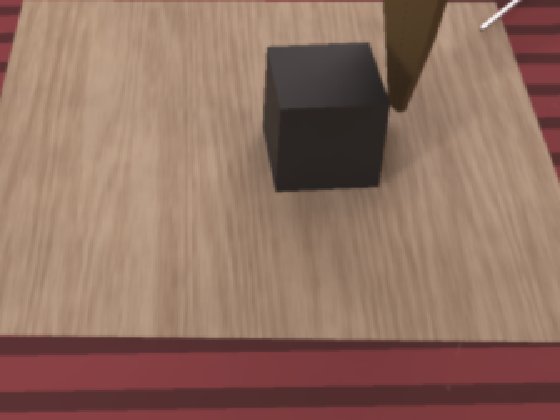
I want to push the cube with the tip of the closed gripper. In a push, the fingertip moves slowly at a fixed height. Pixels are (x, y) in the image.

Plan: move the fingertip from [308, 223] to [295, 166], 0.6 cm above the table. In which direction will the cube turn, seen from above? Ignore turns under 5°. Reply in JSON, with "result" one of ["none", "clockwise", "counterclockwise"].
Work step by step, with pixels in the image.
In the image, it goes mostly up.
The center of mass is at [322, 116]. Projected to the push's height, it's at [319, 147].
The push's line passes left of the center of mass.
Pushing up, left of the center of mass, turns it clockwise.
Answer: {"result": "clockwise"}
